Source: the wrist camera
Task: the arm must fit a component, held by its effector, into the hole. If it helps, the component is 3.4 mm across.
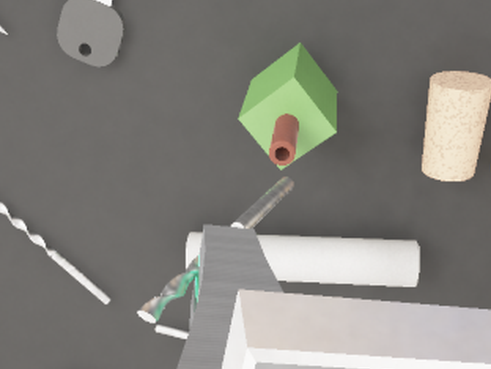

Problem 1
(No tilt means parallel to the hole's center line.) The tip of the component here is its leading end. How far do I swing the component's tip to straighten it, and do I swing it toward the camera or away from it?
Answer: 2°, toward the camera
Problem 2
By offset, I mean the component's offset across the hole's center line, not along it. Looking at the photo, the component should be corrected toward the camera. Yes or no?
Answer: Yes
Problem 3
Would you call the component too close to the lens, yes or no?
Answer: No
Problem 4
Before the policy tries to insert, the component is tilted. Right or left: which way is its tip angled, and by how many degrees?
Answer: Right, 18 degrees
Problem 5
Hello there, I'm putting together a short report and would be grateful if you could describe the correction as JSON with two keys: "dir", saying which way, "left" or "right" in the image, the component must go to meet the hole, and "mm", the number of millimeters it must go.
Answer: {"dir": "left", "mm": 2}
